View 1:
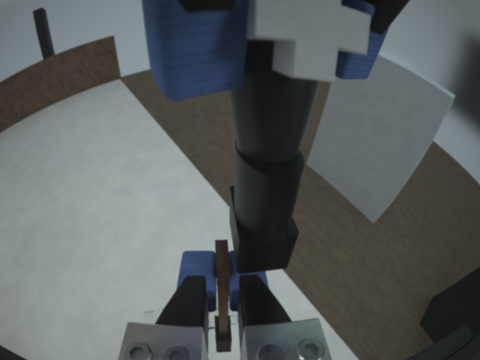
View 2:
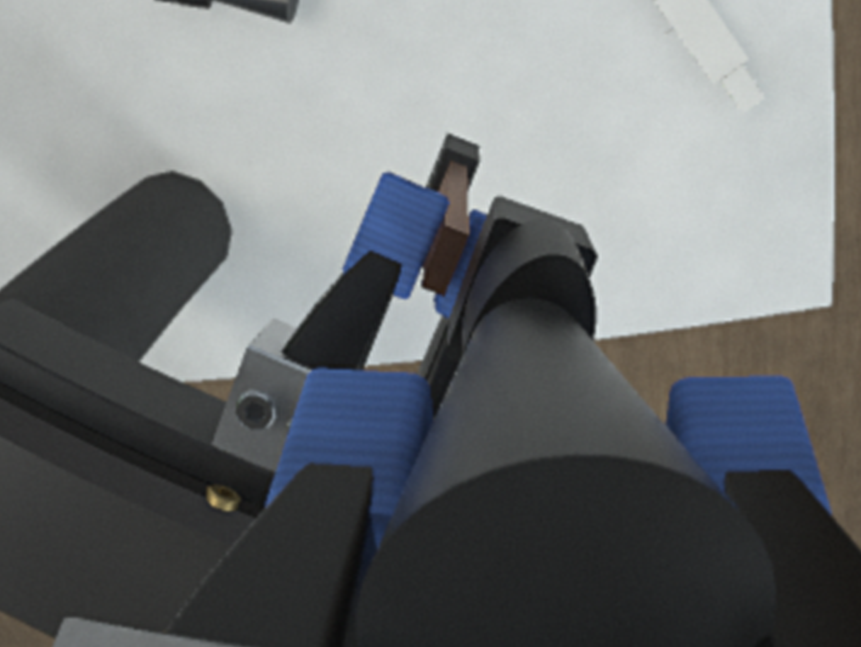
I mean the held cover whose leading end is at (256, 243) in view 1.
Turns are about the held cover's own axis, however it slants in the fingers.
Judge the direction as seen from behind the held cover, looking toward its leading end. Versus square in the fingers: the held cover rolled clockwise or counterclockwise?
clockwise

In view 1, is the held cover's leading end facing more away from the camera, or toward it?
away
